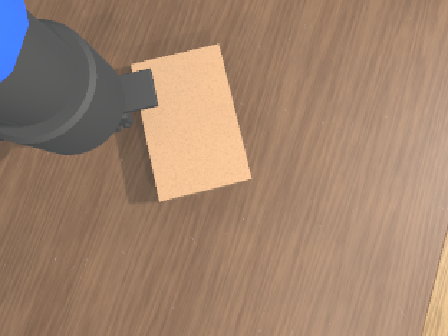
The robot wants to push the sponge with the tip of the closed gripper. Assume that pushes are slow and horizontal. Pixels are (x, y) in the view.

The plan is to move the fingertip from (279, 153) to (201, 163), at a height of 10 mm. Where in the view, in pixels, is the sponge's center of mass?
(192, 123)

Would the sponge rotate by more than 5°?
Yes.
